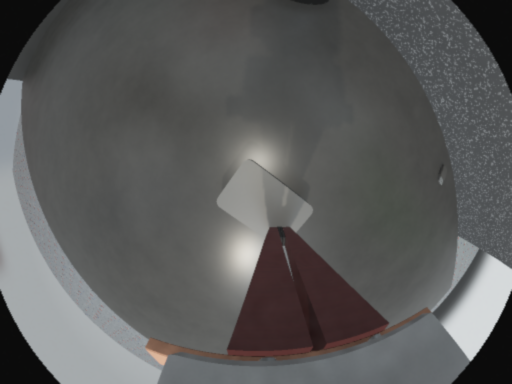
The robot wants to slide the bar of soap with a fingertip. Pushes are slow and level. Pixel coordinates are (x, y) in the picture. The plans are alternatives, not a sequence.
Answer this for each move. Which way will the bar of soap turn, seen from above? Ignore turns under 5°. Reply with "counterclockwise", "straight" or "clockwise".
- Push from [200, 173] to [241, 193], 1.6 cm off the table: straight
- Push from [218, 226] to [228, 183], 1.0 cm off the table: clockwise
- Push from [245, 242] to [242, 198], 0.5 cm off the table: clockwise
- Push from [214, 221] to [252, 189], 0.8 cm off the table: clockwise
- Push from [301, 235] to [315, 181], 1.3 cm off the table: counterclockwise
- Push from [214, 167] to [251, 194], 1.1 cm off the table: straight
